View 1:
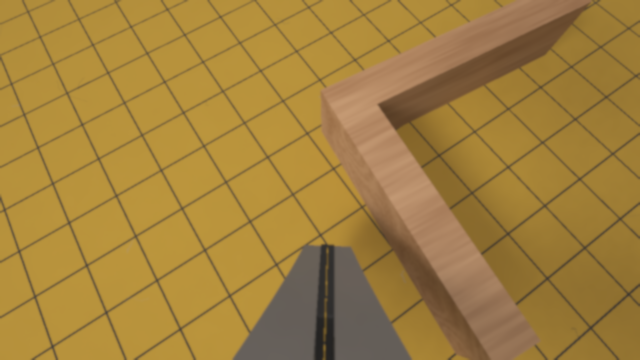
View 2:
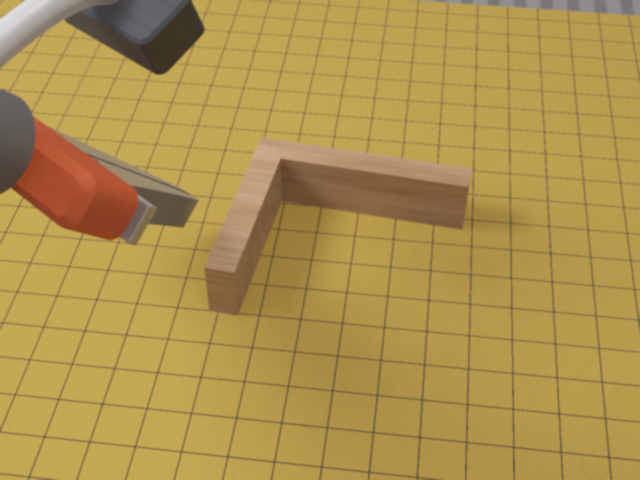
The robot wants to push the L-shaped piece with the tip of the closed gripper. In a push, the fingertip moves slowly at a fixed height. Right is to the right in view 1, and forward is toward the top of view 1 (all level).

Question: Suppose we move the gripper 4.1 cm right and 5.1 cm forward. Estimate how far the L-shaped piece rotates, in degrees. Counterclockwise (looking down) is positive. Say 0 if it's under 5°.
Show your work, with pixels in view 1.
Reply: The push goes from [327, 264] to [433, 128].
In view 1, it goes mostly up.
The center of mass is at [436, 131]. Projected to the push's height, it's at [441, 123].
The push's line passes through the center of mass.
Pushing up, through the center of mass, slides it with almost no turn.
Answer: 0
